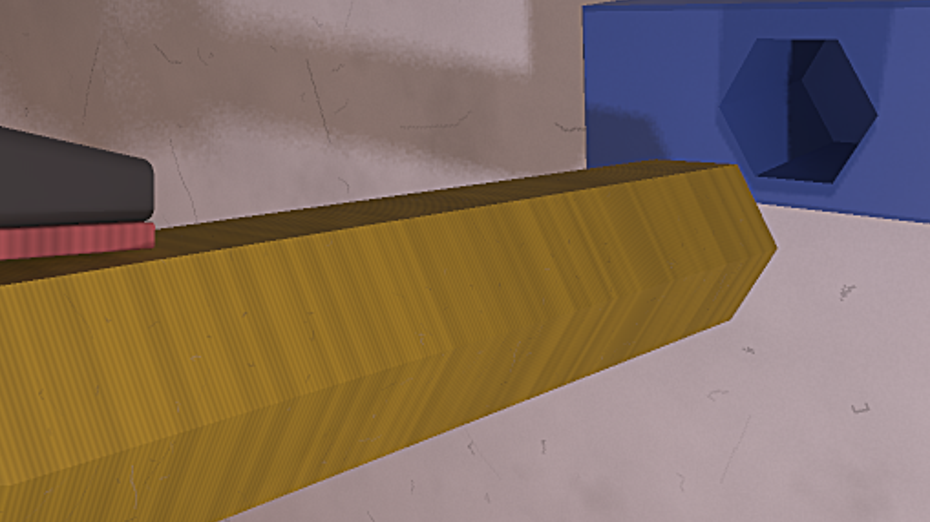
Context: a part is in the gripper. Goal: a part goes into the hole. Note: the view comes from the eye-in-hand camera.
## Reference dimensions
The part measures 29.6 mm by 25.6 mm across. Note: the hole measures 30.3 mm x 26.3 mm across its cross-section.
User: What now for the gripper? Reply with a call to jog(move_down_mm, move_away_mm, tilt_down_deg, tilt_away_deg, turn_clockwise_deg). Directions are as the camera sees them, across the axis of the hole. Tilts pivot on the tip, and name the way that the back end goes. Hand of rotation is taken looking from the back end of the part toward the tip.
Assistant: jog(-13.6, -8.6, 6, 3, 2)

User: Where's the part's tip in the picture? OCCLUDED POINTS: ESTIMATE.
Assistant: (695,237)

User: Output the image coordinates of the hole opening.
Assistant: (794,110)

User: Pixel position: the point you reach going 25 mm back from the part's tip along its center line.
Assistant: (613,258)

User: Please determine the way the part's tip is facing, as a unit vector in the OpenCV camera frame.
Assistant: [0.68, -0.13, 0.72]

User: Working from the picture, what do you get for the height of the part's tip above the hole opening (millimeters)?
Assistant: 34.1 mm

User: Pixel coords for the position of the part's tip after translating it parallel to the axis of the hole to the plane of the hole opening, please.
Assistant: (784,194)
